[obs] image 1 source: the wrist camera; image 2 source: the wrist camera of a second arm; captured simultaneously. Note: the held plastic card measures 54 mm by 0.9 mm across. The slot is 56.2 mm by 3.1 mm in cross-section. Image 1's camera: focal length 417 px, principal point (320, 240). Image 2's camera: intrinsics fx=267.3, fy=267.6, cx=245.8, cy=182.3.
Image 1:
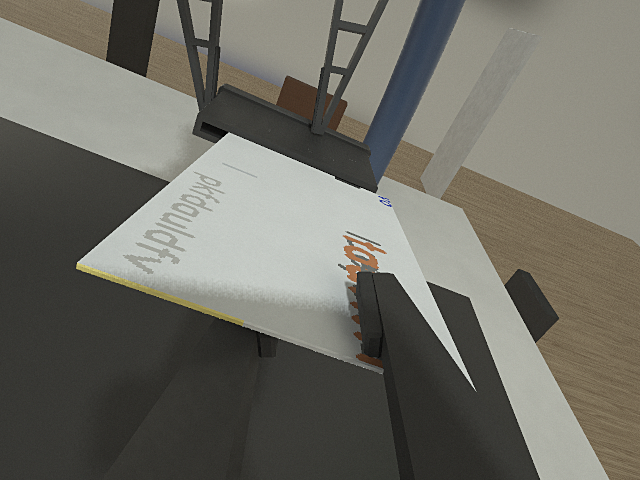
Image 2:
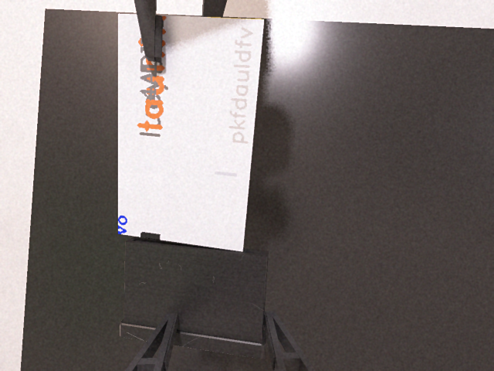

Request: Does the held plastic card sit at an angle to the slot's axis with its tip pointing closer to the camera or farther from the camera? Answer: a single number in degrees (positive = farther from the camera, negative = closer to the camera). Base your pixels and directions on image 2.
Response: 6
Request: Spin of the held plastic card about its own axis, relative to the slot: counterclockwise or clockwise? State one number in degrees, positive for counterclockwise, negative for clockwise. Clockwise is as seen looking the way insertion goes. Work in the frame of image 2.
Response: 0
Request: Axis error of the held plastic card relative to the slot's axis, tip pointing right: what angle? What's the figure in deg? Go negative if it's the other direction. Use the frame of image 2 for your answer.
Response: -1
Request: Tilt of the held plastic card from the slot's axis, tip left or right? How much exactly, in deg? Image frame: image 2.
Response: left, 1°
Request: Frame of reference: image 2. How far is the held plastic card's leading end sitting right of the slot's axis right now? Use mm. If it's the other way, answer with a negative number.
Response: -7
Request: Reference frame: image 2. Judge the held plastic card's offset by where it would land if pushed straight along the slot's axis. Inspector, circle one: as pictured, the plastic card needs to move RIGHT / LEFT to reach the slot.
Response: Right
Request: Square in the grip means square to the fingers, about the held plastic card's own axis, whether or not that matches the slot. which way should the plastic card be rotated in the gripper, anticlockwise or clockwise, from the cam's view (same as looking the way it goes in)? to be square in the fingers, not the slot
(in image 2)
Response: anticlockwise
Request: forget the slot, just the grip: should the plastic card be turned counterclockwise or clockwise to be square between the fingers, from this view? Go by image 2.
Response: counterclockwise
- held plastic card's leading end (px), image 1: (310, 168)
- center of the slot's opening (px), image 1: (288, 161)
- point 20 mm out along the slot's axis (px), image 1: (283, 186)
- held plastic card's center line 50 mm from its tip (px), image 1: (304, 230)
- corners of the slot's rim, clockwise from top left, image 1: (202, 121), (370, 190), (366, 198), (199, 130)
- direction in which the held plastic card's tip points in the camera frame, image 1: [0.00, -0.41, 0.91]
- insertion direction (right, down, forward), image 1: [0.00, -0.50, 0.87]
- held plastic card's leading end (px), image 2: (178, 242)
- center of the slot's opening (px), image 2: (196, 246)
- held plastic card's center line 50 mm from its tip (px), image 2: (184, 119)
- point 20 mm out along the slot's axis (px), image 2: (198, 198)
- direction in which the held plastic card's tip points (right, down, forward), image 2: [-0.09, 0.98, 0.18]
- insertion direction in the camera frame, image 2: [-0.06, 0.99, 0.09]
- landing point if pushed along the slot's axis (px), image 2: (178, 245)
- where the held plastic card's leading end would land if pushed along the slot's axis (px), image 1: (310, 166)
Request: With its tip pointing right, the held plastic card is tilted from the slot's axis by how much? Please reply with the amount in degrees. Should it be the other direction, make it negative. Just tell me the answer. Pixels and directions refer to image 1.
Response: 1
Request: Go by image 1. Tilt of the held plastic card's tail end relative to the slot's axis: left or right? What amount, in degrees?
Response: left, 1°
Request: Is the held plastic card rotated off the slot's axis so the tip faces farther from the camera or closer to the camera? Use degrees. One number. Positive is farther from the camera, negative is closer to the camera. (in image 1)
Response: 6
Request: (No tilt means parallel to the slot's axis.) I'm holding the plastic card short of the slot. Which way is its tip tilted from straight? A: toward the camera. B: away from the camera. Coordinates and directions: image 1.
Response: B
